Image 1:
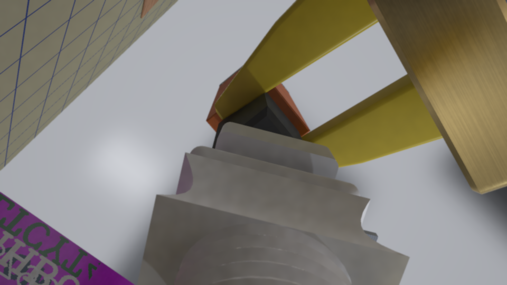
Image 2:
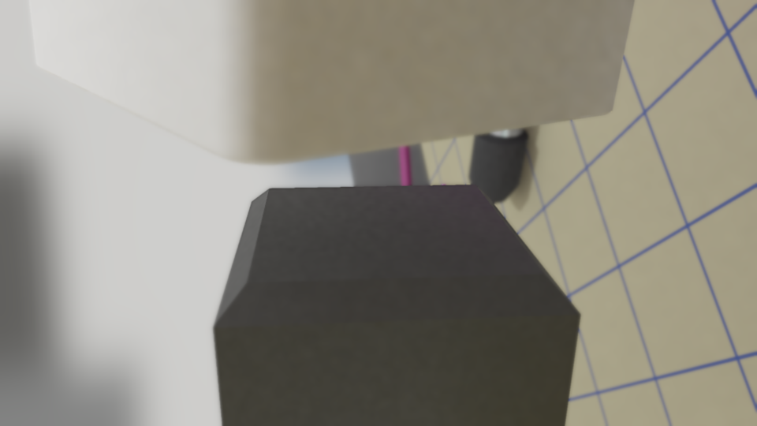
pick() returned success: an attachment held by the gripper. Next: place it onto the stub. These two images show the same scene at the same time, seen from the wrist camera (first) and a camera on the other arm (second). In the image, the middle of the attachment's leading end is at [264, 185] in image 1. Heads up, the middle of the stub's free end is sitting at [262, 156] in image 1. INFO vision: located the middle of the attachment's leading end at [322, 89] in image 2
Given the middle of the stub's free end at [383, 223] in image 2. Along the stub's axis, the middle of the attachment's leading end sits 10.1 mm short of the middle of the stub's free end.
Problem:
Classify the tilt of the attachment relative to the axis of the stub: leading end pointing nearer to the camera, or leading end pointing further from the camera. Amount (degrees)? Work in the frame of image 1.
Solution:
3 degrees further

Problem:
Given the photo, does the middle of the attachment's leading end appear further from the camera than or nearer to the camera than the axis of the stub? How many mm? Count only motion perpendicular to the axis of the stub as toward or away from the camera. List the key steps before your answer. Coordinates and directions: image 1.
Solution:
Image 1: leading end at [264, 185], stub at [262, 156]
Image 2: leading end at [322, 89], stub at [383, 223]
Let g be the gap along the axis, d the offset away from image 1's camera, and s the offset to the right in image 1
s ≈ -0.3 mm
In image 1 it looks 8.7 mm out along the axis: 0.32 g + 0.95 d = 8.7
In image 2 it looks 10.5 mm out along the axis: 0.93 g + 0.16 d - 0.33 s = 10.5
Solving: g = 10.2 mm, d = 5.7 mm
=> 5.7 mm further

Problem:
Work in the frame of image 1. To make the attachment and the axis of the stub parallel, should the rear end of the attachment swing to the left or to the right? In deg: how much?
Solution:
2 degrees right
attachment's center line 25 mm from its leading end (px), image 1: [264, 219]
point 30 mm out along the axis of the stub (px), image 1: [266, 194]
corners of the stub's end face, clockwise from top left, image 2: [269, 187], [475, 184], [544, 273], [246, 282]
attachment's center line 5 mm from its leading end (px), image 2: [325, 22]
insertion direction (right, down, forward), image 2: [-0.01, 0.94, 0.35]
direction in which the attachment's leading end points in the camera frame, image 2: [-0.07, 0.94, 0.34]
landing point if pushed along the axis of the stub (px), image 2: [324, 210]
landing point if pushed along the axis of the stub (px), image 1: [263, 173]

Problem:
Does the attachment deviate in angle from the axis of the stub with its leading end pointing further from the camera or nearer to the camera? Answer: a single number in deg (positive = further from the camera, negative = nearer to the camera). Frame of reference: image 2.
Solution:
0

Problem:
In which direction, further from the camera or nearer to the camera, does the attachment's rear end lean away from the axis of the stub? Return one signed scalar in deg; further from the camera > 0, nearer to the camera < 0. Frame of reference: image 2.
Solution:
0
